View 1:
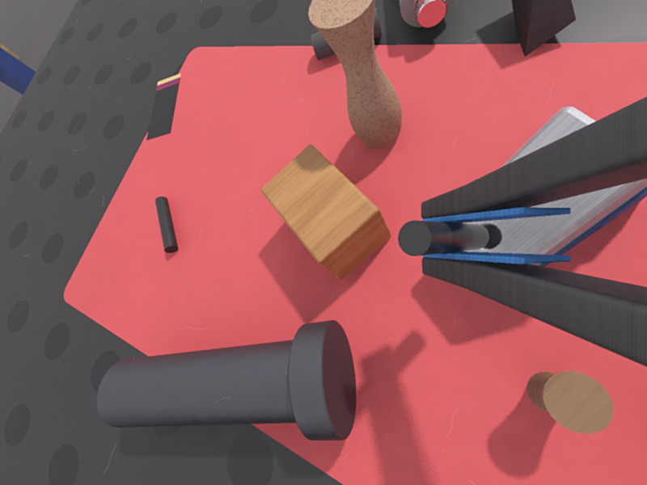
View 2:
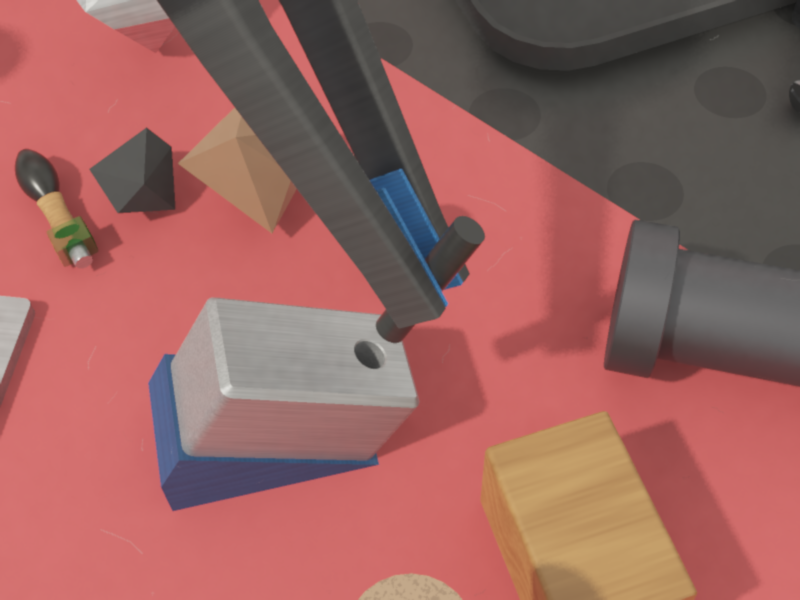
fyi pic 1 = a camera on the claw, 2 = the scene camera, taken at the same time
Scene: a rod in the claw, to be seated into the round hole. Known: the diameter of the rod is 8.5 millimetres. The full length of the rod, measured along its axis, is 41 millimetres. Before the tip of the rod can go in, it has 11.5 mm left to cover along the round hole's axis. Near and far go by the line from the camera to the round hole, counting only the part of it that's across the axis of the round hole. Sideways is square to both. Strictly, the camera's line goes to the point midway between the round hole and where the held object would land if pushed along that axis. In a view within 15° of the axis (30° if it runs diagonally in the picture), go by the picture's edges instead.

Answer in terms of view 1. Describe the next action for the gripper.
It's lined up and straight, so push it straight in.
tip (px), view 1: (475, 236)
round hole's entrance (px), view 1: (486, 236)
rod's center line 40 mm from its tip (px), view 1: (416, 238)
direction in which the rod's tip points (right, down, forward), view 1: [0.70, -0.03, 0.71]
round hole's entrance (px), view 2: (370, 354)
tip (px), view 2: (390, 329)
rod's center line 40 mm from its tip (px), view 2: (467, 232)
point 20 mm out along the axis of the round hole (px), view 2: (405, 310)
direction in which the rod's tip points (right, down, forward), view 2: [-0.46, 0.59, 0.67]
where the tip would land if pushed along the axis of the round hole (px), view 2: (370, 354)
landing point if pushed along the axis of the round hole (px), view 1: (486, 236)
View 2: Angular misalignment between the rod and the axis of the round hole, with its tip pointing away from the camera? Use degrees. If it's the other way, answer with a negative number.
0
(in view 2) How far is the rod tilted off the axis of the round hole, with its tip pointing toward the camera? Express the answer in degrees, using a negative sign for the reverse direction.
0
